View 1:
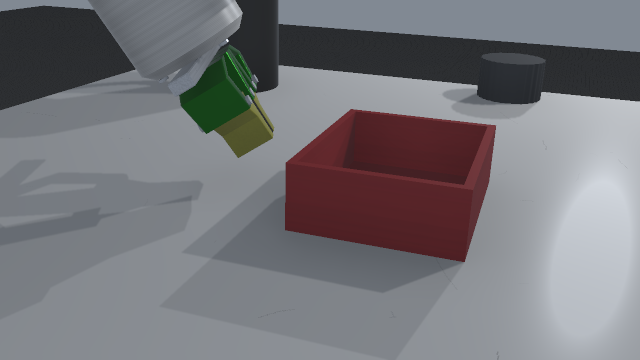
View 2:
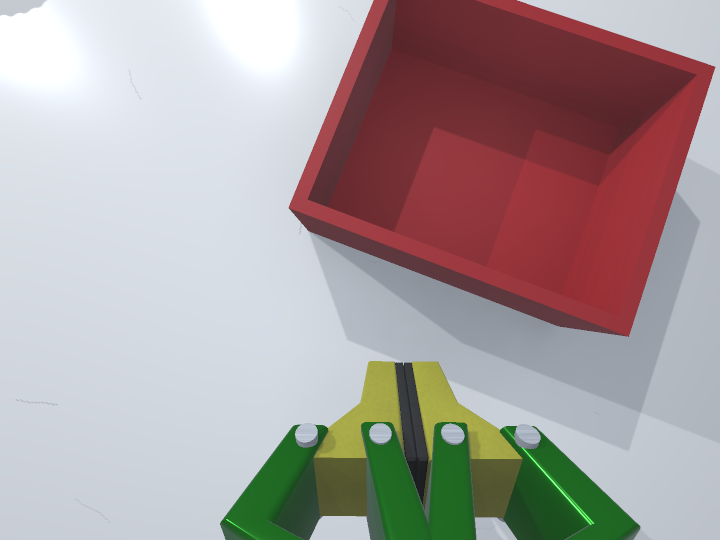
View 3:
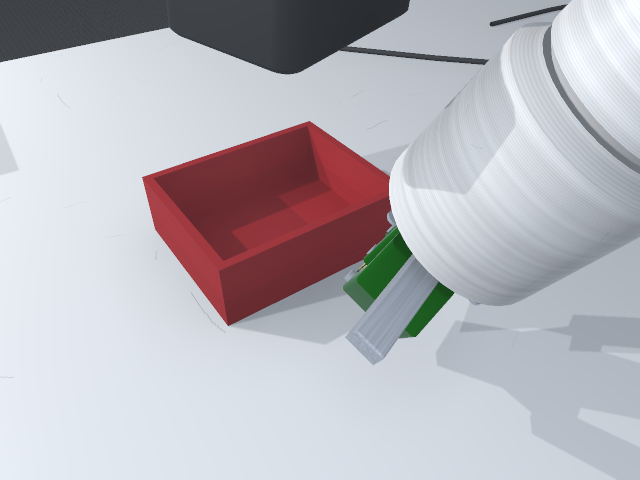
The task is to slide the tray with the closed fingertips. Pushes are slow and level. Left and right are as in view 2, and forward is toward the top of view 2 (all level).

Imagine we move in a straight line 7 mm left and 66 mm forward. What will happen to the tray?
It slides, and turns clockwise by about 25° (seen from above).

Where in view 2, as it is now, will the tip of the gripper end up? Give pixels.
(377, 166)

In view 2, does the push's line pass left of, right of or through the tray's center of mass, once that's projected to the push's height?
Left of it

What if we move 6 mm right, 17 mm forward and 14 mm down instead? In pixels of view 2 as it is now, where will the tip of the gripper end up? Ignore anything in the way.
(416, 325)
